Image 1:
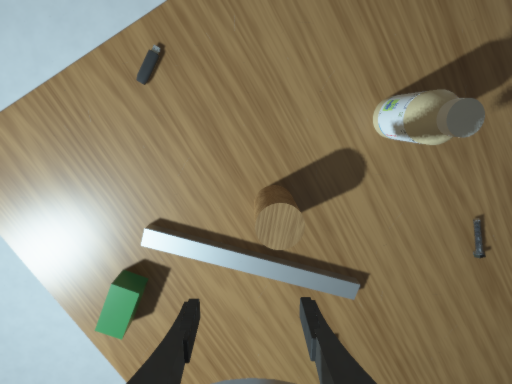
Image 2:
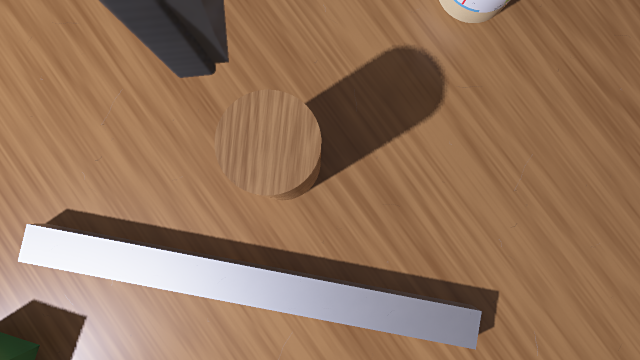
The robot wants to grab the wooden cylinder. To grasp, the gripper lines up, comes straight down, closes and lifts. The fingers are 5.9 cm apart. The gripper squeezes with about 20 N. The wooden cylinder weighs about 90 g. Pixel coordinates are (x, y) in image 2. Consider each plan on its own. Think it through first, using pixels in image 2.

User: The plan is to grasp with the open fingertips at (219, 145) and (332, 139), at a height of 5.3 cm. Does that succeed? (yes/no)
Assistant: Way in: clear.
The fingers overlap it by 2.5 cm from their tips.
Width at the pads: 4.9 cm
Once gripped, the pads press on it head-on.
Weight: about 90 g
Center of mass: (276, 153), 0.4 cm horizontally from the middle of where it's gripped
The pads can hold that.
Answer: yes

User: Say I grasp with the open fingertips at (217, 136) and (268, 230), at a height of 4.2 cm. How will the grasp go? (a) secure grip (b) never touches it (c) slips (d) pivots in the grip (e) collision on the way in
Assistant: Way in: clear.
The fingers overlap it by 3.6 cm from their tips.
They meet a corner or a slope.
That's too steep for friction to hold.
Answer: c

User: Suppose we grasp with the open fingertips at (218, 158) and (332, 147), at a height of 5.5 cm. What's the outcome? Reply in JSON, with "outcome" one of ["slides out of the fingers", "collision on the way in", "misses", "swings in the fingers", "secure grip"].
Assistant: Way in: clear.
The fingers overlap it by 2.4 cm from their tips.
Width at the pads: 4.8 cm
Once gripped, the pads press on it head-on.
Weight: about 90 g
Center of mass: (276, 153), 0.2 cm horizontally from the middle of where it's gripped
The pads can hold that.
Answer: {"outcome": "secure grip"}

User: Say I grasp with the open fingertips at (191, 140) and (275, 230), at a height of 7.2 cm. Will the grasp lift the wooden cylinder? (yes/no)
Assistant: Way in: clear.
The fingers overlap it by 0.6 cm from their tips.
They meet a corner or a slope.
That's too steep for friction to hold.
Answer: no

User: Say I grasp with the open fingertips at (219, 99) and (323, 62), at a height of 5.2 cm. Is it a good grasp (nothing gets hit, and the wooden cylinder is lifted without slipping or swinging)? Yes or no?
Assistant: Way in: clear.
Between the pads: nothing. They close 0.6 cm to the side of it.
Answer: No

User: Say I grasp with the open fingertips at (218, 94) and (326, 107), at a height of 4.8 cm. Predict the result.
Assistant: Way in: clear.
The fingers overlap it by 3.0 cm from their tips.
They only catch its edge, so the first finger pushes it aside.
Answer: A finger catches its edge, and pushes it aside.

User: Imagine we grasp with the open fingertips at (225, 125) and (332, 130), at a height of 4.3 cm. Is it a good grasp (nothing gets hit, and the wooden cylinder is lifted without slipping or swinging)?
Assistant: Way in: clear.
The fingers overlap it by 3.5 cm from their tips.
Width at the pads: 4.5 cm
Once gripped, the pads press on it about 20° from head-on.
Weight: about 90 g
Center of mass: (276, 153), 1.4 cm horizontally from the middle of where it's gripped
The pads can hold that.
Answer: Yes

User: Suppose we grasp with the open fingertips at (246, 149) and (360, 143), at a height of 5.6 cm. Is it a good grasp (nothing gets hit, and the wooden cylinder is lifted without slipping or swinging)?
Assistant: Way in: a finger hits the wooden cylinder at (224, 130).
Answer: No.
